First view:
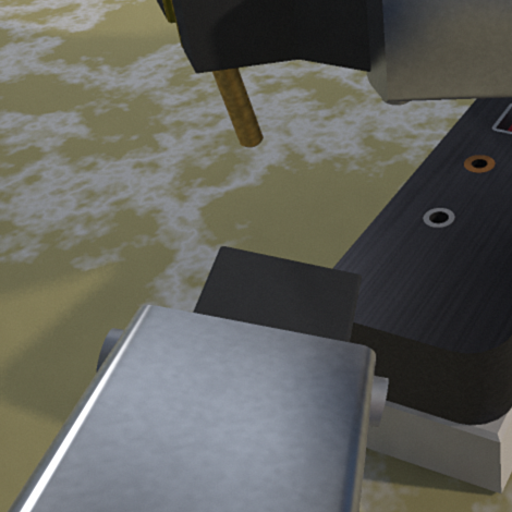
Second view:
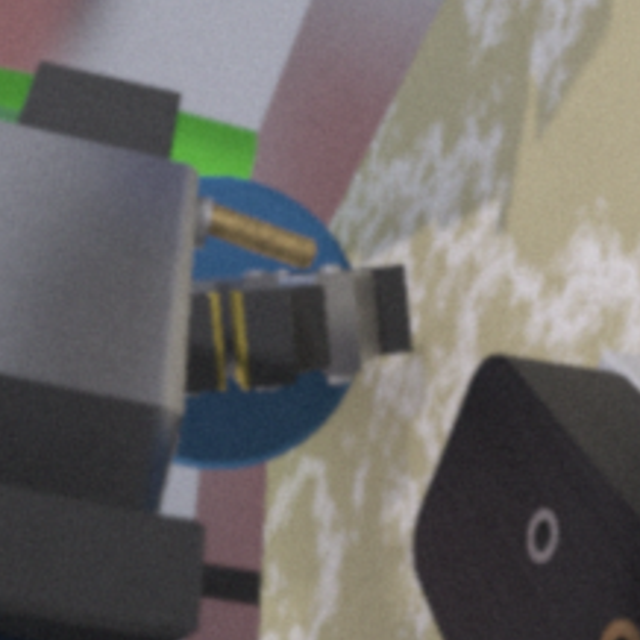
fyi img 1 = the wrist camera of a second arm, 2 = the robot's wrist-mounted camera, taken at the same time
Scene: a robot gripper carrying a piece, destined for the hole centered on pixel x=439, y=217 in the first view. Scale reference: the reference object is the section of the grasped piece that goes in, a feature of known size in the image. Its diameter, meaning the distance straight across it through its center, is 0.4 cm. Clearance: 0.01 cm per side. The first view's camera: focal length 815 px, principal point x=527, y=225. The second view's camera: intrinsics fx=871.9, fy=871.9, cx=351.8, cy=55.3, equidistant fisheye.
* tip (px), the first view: x=252, y=143
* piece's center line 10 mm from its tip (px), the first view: x=233, y=91
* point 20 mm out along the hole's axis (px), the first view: x=432, y=137
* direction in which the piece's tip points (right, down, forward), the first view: [0.10, 0.77, 0.63]
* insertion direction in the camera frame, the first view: [-0.01, 0.78, 0.63]
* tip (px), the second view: x=312, y=256
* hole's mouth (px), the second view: x=542, y=535
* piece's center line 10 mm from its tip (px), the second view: x=238, y=229
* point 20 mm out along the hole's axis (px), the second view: x=384, y=521
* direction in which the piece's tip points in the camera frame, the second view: [0.91, 0.38, 0.17]
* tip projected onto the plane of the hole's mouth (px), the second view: x=521, y=301
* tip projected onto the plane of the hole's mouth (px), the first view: x=284, y=273

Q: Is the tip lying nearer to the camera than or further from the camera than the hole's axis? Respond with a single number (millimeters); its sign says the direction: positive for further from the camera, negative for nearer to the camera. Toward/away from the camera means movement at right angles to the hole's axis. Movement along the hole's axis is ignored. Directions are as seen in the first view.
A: -10

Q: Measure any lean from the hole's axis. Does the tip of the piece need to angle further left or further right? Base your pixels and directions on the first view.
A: Further left

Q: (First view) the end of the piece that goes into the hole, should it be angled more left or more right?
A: left

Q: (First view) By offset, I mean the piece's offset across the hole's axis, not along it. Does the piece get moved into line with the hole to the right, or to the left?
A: right

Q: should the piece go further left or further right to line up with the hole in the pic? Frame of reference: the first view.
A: further right
